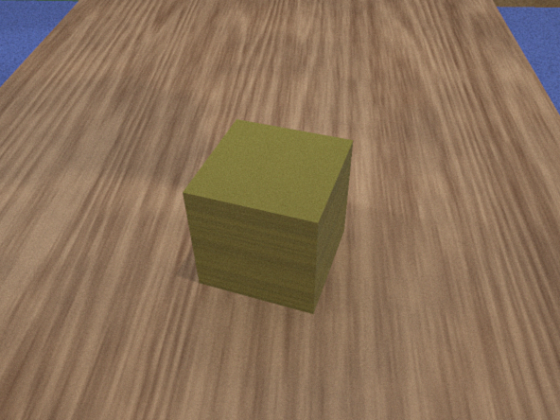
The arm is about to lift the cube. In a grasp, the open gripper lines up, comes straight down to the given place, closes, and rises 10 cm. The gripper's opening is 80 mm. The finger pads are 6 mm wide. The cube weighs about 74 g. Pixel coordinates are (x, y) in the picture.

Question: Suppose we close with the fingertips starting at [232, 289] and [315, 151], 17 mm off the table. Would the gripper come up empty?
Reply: No
